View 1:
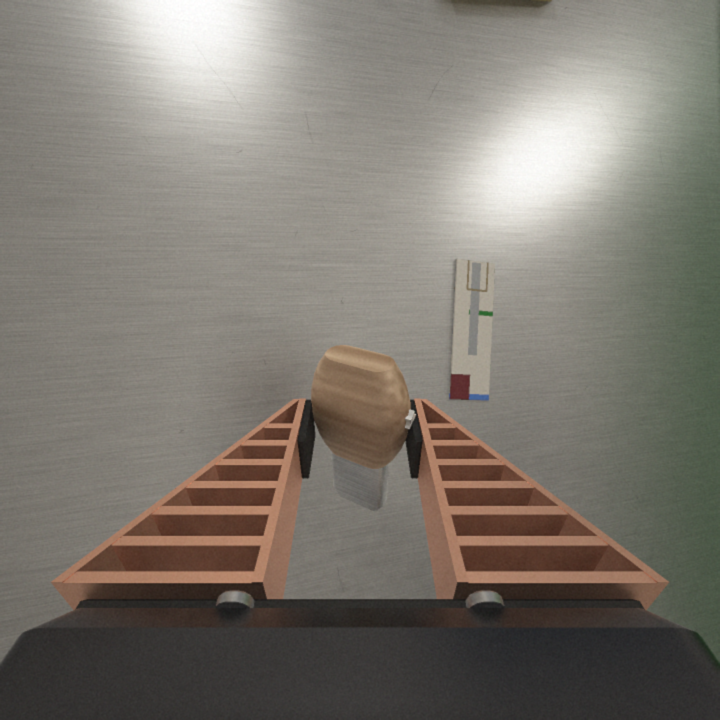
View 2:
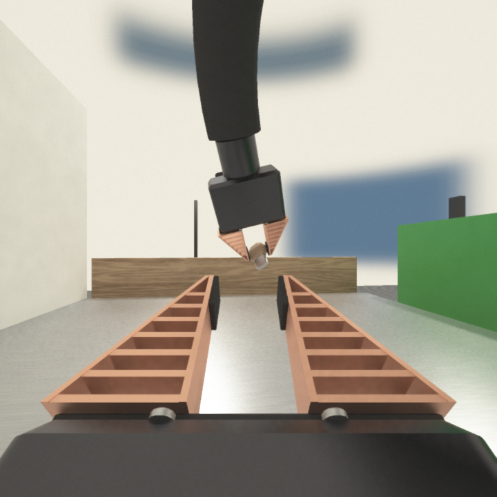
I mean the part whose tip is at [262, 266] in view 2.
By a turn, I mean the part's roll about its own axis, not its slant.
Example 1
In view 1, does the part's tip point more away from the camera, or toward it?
Away
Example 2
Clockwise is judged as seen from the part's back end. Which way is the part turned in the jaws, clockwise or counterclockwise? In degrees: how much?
Clockwise, 27°
